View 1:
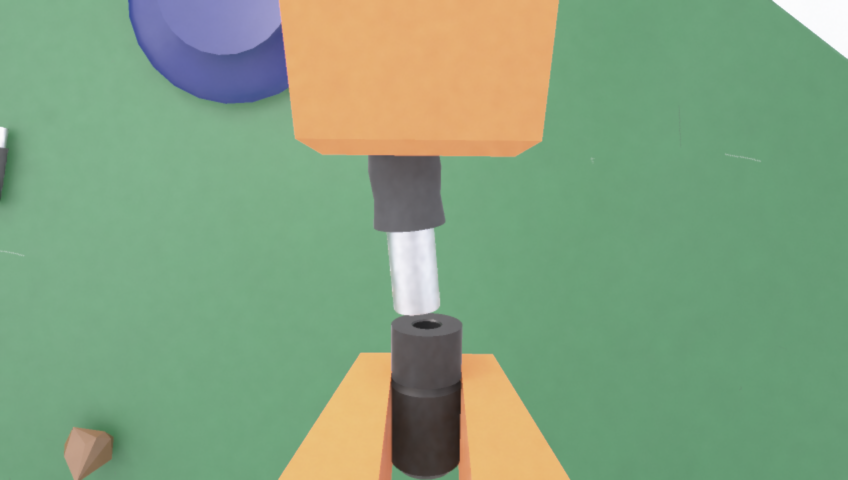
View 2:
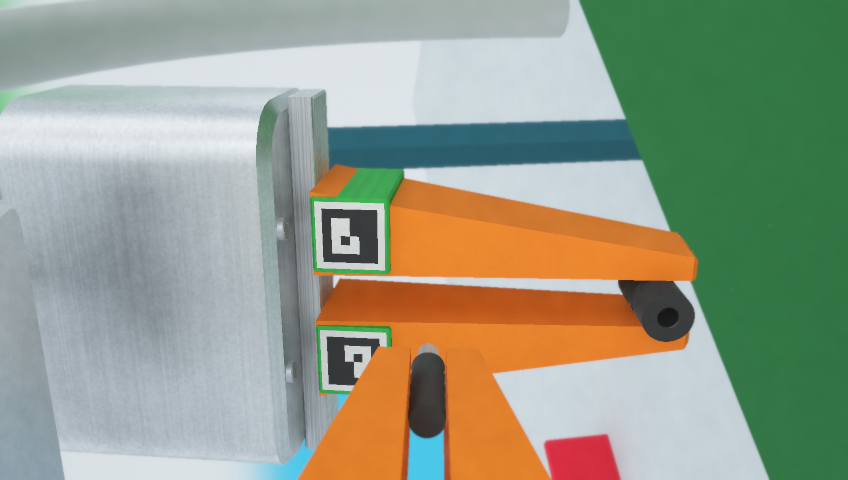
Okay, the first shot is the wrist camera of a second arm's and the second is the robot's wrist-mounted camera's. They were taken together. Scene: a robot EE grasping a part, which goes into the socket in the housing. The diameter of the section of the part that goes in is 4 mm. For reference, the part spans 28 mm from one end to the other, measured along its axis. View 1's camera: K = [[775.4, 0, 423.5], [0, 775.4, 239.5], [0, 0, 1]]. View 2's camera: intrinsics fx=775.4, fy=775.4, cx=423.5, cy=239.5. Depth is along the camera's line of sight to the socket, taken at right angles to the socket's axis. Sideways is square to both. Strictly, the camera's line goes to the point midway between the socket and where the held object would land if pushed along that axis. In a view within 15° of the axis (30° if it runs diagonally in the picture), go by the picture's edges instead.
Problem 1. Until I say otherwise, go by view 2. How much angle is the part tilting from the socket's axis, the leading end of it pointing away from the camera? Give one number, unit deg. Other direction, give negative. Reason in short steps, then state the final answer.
If it were straight, the part would be seen about 26° from end-on
It's seen about 21° from end-on
Its back end leans 26 - 21 = 5° towards the camera, so its leading end points away from the camera
So: 5
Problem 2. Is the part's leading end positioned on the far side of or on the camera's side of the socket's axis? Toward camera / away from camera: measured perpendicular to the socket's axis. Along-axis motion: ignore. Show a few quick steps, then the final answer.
View 2: leading end at [428, 353], socket at [668, 317]
View 1: leading end at [417, 308], socket at [426, 324]
Let g be the gap along the axis, d the offset away from view 2's camera, and s the offset to the right in view 2
s ≈ -46.6 mm
In view 2 it looks -17.7 mm out along the axis: 0.48 g + 0.84 d + 0.25 s = -17.7
In view 1 it looks 1.4 mm out along the axis: 0.95 g + 0.11 d + 0.31 s = 1.4
Solving: g = 18.8 mm, d = -17.9 mm
So: camera's side
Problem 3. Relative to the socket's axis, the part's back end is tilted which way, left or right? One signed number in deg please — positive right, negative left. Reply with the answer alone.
2
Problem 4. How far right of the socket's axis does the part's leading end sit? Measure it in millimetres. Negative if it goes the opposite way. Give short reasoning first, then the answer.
Leading end at [428, 353], socket at [668, 317]
Gap along the axis ≈ 18.7 mm
Pushed straight in, it lands at [429, 313]
Its miss has a component of 224.7 px left
Scale that way ≈ 4.82 px/mm
Offset = 224.7 / 4.82 = 46.6 mm
So: -46.6
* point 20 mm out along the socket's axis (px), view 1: [427, 195]
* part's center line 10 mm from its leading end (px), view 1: [406, 193]
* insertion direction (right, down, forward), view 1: [-0.01, 0.97, 0.22]
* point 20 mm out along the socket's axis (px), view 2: [699, 362]
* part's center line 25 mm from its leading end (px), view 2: [427, 411]
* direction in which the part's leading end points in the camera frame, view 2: [0.01, -0.22, 0.97]
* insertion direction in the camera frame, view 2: [0.01, -0.31, 0.95]
